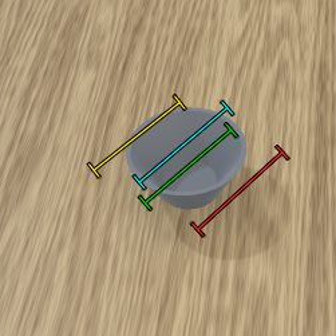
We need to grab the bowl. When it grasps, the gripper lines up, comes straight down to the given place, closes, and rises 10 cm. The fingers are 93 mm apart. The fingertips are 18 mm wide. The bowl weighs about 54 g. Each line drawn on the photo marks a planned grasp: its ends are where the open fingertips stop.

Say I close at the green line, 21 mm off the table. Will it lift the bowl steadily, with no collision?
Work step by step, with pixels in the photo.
Open fingertips: [145, 202] and [231, 130]
Way in: clear.
The fingers overlap it by 18 mm from their tips.
Width at the pads: 85 mm
Once gripped, the pads press on it head-on.
Weight: about 54 g
Center of mass: [188, 168], 1 mm horizontally from the middle of where it's gripped
The pads can hold that.
Answer: Yes
